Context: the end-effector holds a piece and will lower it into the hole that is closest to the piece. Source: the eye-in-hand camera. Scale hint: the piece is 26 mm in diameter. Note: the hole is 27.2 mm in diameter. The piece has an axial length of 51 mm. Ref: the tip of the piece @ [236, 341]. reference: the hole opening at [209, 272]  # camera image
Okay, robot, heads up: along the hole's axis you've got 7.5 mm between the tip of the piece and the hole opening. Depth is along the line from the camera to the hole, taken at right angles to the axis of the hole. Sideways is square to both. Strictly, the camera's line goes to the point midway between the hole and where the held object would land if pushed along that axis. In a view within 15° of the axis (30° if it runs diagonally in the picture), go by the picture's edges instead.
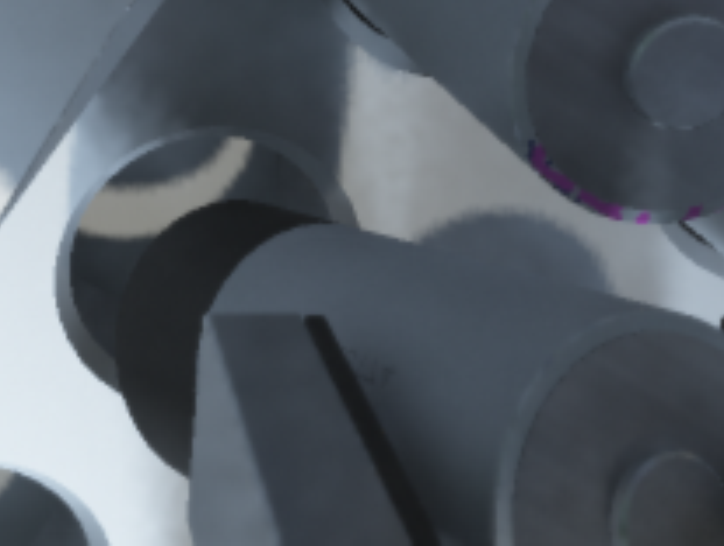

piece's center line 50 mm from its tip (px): [664, 521]
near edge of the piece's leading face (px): [161, 229]
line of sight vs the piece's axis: 34°
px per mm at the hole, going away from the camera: 9.0
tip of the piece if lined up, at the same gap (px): [235, 315]
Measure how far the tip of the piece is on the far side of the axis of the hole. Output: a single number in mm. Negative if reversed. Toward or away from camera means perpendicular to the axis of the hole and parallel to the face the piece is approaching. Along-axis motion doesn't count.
2.4
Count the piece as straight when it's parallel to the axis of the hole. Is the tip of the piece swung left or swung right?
It's swung left.
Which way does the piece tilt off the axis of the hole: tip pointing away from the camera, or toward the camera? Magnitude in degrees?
away, 10°
